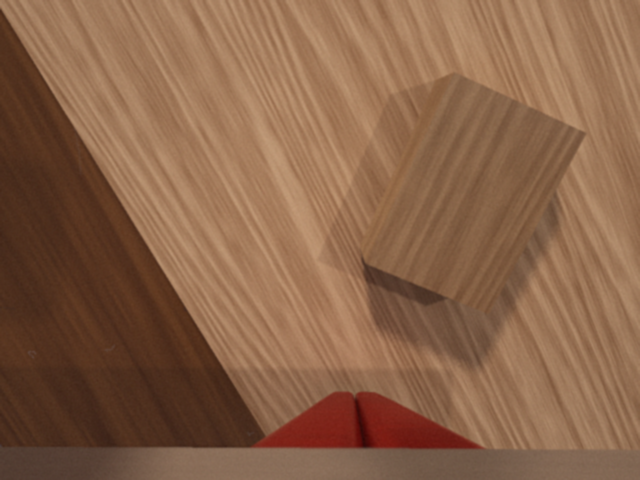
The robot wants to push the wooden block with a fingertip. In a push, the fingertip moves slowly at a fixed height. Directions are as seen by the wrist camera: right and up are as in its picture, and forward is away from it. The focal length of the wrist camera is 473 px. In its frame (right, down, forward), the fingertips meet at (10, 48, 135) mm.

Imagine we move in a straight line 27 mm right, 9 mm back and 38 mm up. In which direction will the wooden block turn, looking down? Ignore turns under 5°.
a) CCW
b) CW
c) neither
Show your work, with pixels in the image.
The push goes from (353, 408) to (455, 276).
In the image, it goes mostly up.
The center of mass is at (462, 195). Projected to the push's height, it's at (458, 193).
The push's line passes right of the center of mass.
Pushing up, right of the center of mass, turns it counterclockwise.
Answer: a

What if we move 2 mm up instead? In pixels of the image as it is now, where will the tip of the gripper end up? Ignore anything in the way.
(353, 400)
